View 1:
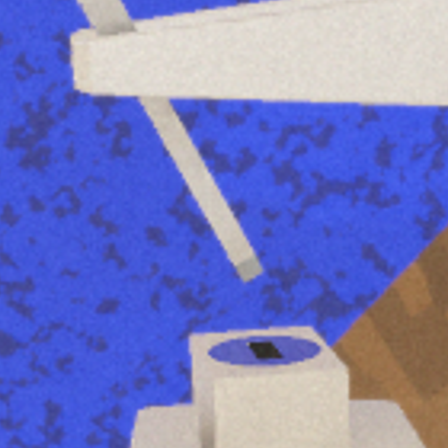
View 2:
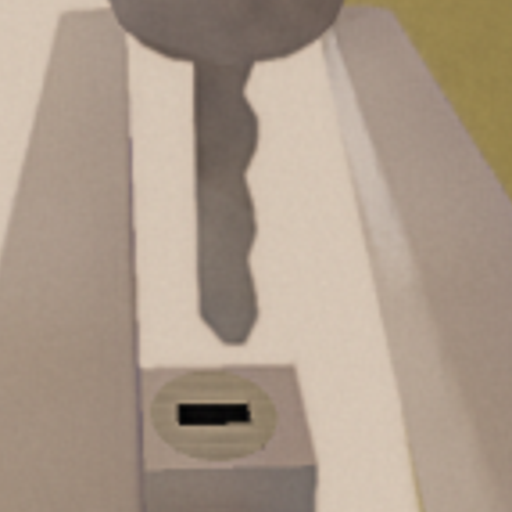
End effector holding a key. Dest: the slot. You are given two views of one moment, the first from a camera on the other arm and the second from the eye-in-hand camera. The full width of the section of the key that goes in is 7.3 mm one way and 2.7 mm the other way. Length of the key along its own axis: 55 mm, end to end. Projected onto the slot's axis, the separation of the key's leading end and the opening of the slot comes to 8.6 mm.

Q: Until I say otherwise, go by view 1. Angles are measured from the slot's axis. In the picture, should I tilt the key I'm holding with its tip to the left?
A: Yes
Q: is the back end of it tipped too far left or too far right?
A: left
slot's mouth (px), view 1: (264, 350)
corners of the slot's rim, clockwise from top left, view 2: (176, 405), (248, 403), (252, 424), (178, 426)
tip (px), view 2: (233, 343)
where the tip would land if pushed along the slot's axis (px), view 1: (255, 346)
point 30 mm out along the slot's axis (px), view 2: (217, 171)
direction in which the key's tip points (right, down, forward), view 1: [0.49, 0.85, 0.18]
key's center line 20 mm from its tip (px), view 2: (228, 146)
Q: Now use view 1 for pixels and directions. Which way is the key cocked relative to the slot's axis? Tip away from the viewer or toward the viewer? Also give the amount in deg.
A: 4 degrees away
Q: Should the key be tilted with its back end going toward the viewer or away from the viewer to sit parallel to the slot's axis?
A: away
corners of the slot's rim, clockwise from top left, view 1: (246, 343), (271, 341), (284, 358), (257, 360)
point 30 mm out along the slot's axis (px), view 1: (254, 94)
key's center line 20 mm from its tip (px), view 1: (169, 128)
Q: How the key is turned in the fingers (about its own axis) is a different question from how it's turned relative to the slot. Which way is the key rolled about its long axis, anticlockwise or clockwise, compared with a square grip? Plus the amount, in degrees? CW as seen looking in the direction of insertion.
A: 0 degrees
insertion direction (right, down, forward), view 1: [0.06, 0.98, 0.18]
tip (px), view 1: (252, 275)
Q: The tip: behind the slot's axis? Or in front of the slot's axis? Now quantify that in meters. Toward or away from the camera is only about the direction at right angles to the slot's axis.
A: 0.0019 m behind
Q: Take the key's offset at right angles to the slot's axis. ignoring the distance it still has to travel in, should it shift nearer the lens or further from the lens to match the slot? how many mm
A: nearer the lens, 1.9 mm
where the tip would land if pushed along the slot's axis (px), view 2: (231, 409)
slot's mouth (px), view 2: (213, 414)
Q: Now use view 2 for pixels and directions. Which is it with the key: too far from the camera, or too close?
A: Too far from the camera, 1.0 mm.
